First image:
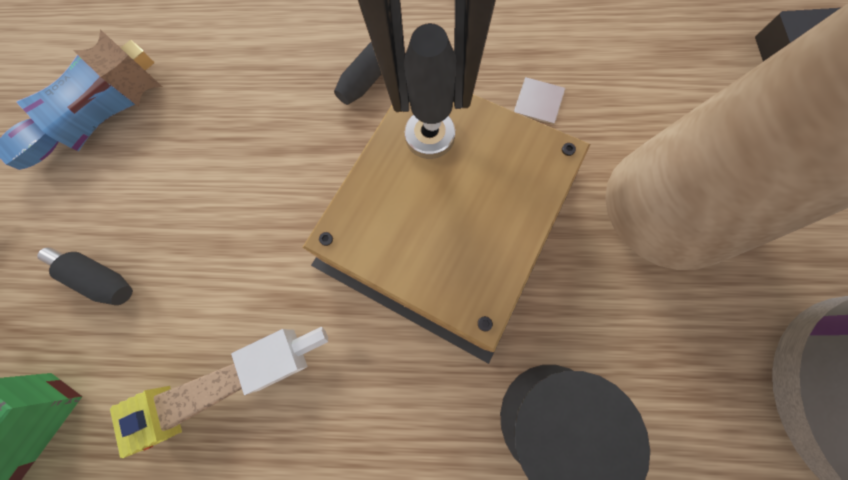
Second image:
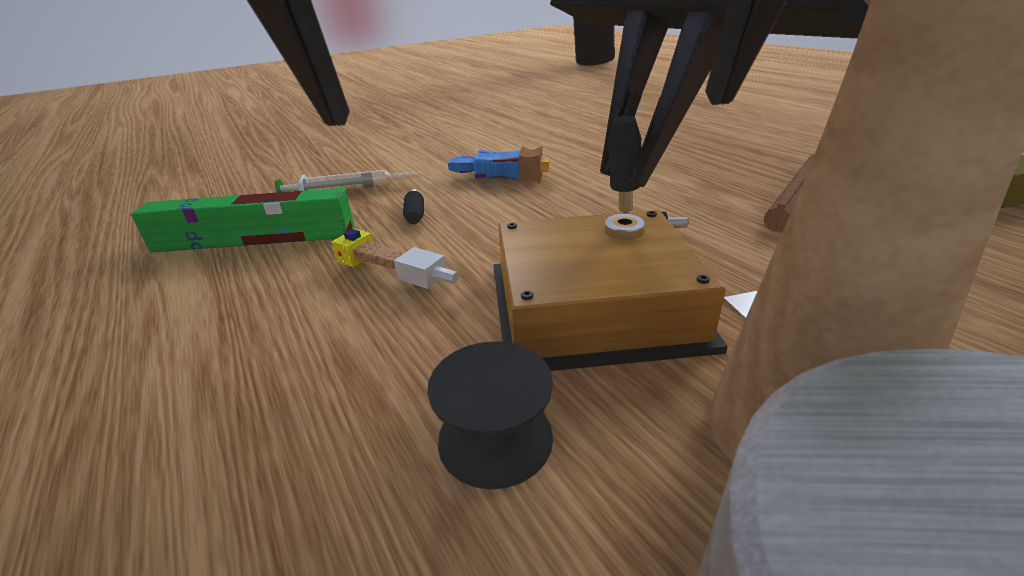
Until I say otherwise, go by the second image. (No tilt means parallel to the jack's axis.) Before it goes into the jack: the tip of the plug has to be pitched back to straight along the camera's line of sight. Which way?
Toward the lens

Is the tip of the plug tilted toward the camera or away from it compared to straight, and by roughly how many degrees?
Away from the camera, 4°

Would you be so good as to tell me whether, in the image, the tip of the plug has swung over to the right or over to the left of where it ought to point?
It has swung 5° over to the right.

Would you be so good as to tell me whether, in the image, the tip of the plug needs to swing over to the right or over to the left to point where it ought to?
It needs to swing 5° over to the left.

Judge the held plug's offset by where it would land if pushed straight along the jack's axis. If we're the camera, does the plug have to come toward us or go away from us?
away from us

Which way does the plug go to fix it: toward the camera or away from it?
Away from the camera, 1.2 mm.

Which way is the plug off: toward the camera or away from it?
Toward the camera, 1.2 mm.
